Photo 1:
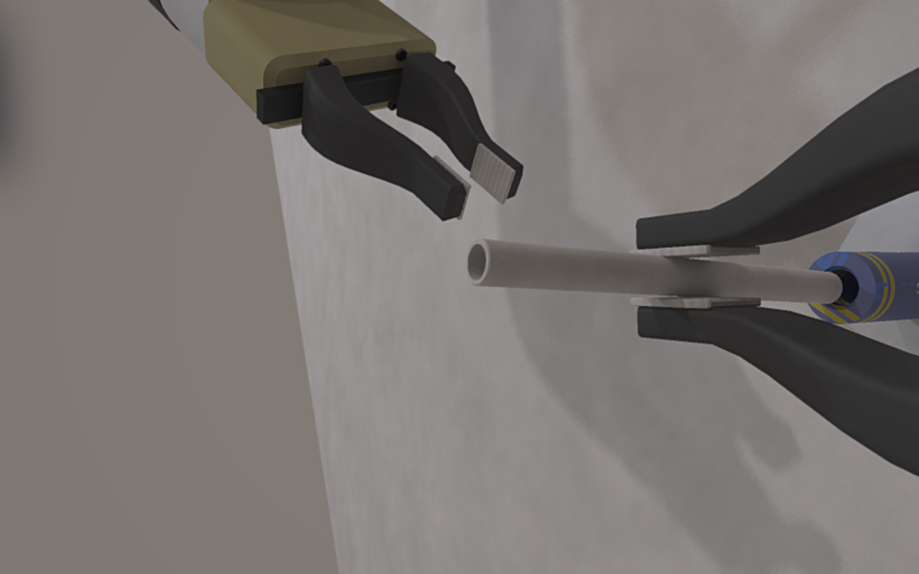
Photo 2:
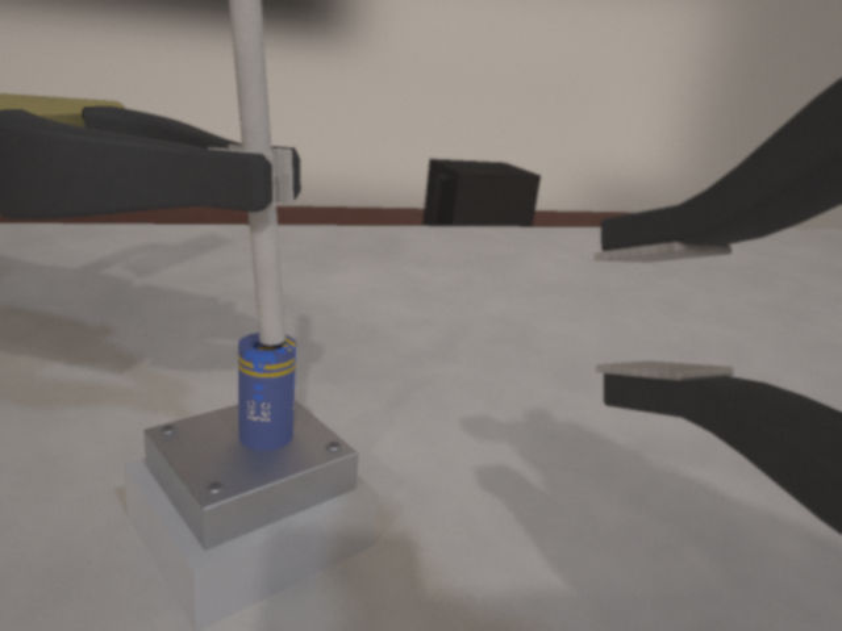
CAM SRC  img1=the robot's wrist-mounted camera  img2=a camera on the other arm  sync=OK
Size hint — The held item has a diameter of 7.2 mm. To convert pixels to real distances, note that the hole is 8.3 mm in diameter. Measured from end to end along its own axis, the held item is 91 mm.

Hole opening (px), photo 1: [837, 287]
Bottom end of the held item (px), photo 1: [825, 287]
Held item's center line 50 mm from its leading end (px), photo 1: [668, 276]
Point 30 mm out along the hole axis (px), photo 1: [743, 290]
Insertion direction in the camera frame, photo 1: [0.90, -0.01, 0.43]
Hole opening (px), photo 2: [267, 343]
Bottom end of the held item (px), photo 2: [272, 339]
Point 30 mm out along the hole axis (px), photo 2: [269, 242]
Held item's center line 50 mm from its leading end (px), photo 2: [258, 162]
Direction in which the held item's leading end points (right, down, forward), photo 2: [-0.02, 0.91, 0.40]
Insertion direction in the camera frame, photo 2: [-0.10, 0.93, 0.37]
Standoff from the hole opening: 2 mm
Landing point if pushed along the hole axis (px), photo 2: [272, 344]
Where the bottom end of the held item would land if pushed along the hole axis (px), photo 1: [830, 287]
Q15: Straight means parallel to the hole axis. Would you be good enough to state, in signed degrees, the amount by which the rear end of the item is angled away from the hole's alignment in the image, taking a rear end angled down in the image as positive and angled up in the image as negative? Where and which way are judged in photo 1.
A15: -3°
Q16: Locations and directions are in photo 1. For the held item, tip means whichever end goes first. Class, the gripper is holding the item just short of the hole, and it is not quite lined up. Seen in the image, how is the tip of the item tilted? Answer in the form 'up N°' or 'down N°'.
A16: down 3°
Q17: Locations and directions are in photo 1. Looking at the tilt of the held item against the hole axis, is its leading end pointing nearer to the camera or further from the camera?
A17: Further
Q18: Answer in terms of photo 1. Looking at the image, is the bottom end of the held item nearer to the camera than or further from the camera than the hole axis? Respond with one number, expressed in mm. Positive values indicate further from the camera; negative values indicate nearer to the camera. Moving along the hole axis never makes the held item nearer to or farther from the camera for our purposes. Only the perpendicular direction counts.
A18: 2
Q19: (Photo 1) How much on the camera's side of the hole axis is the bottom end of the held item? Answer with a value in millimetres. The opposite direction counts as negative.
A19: -2
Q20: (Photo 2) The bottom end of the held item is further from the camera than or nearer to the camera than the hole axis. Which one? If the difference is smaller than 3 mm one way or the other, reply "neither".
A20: neither
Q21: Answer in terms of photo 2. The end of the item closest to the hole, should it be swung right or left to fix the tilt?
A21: It should be swung left.
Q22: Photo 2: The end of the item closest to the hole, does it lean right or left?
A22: It leans right.
